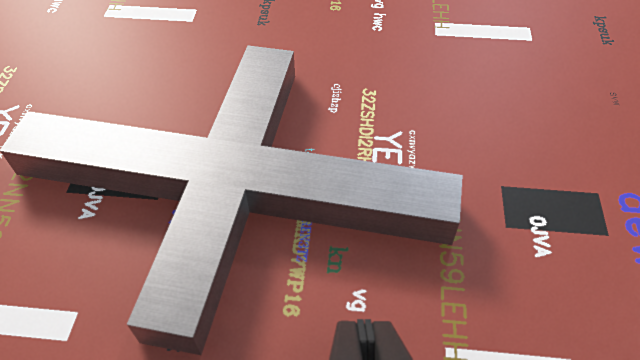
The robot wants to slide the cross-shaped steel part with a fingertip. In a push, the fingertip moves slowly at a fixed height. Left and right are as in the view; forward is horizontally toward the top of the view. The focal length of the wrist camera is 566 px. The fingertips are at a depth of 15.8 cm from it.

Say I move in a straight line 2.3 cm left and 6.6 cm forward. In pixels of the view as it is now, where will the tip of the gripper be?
(288, 156)

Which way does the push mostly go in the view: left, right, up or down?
up

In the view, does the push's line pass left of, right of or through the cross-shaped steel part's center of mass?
Right of it

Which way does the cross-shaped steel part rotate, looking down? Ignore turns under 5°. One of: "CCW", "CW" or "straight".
CCW

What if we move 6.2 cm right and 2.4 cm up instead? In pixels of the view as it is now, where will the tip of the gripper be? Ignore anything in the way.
(620, 296)

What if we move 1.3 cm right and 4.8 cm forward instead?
(395, 197)
